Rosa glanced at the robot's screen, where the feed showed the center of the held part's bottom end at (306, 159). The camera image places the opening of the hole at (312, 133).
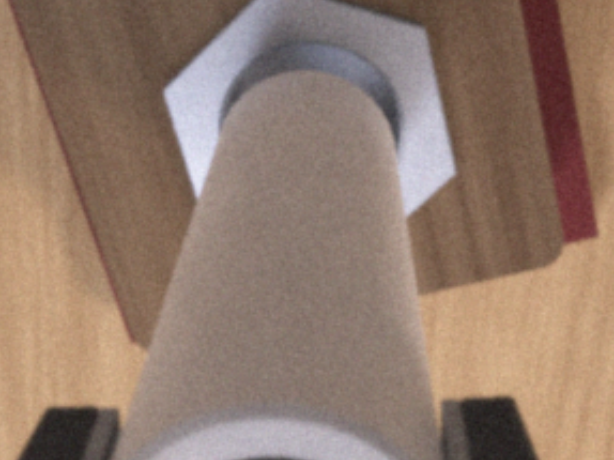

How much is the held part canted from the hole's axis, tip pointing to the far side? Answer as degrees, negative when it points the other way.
2
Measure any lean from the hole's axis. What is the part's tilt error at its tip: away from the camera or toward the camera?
The tip is off by 2° away from the camera.
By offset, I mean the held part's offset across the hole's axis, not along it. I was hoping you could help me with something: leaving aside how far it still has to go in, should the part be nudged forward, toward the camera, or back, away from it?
forward
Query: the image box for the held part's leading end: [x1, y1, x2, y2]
[217, 71, 395, 243]
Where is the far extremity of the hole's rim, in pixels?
(305, 216)
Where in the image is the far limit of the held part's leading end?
(300, 244)
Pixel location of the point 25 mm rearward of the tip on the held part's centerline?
(302, 208)
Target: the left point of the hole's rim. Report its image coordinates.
(223, 125)
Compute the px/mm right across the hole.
6.0
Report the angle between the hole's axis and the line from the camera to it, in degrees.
17°
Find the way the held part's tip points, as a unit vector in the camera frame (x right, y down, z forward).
[-0.03, -0.40, 0.92]
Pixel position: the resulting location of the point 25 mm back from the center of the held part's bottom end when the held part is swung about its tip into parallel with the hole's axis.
(302, 214)
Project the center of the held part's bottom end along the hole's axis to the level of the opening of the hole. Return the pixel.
(308, 137)
